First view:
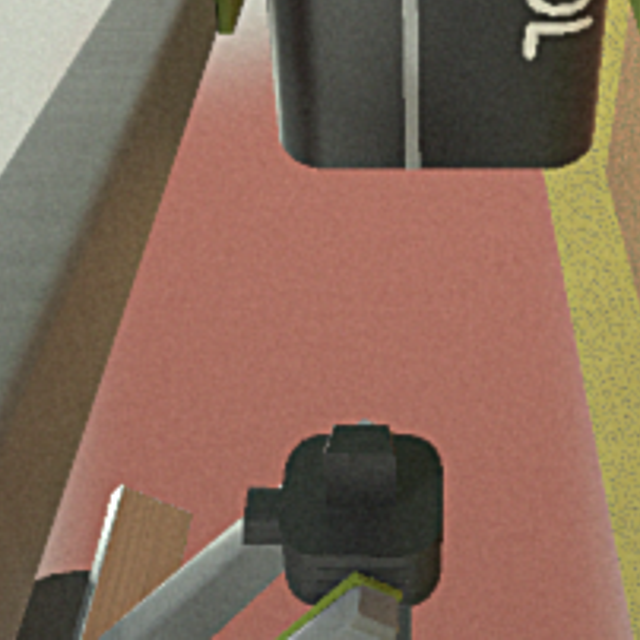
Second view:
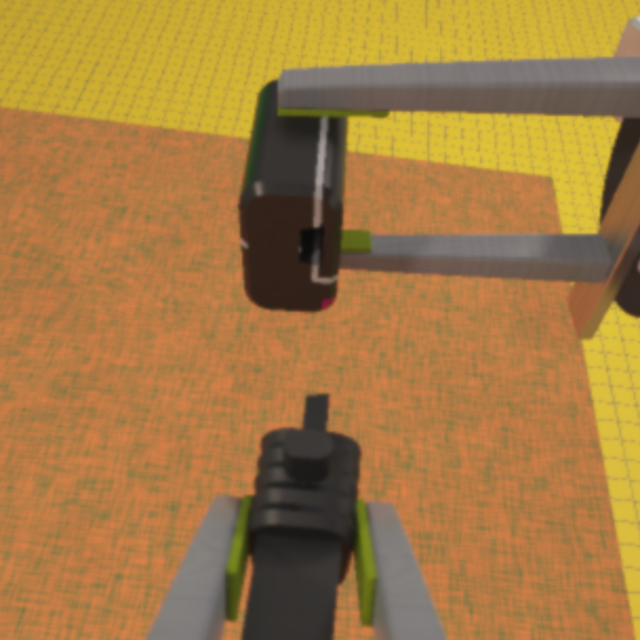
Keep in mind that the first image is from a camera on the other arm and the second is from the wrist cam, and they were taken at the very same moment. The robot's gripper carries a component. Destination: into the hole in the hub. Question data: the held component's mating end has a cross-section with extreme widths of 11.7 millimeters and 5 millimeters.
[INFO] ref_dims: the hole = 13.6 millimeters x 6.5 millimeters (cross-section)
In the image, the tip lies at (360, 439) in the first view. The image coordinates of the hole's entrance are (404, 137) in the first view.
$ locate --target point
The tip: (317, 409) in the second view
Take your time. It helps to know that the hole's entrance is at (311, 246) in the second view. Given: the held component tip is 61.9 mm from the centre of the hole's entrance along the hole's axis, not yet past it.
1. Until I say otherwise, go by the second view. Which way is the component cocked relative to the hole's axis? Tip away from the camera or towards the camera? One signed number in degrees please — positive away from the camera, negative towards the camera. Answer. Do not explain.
0.7

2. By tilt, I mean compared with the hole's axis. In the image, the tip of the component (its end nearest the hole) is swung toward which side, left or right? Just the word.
right

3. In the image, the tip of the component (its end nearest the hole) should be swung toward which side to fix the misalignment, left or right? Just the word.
left

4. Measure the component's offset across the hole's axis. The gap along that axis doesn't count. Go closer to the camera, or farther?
Farther.

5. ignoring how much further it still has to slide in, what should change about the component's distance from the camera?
make it farther
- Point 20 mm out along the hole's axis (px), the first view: (406, 237)
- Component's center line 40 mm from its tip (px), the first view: (365, 561)
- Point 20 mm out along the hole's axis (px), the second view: (306, 298)
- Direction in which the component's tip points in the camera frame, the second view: [0.11, -0.85, 0.51]
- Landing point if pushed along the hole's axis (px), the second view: (330, 222)
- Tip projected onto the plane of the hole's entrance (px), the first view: (343, 162)

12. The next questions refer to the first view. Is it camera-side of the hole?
Yes.

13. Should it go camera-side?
No.

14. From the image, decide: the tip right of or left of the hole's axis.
Left
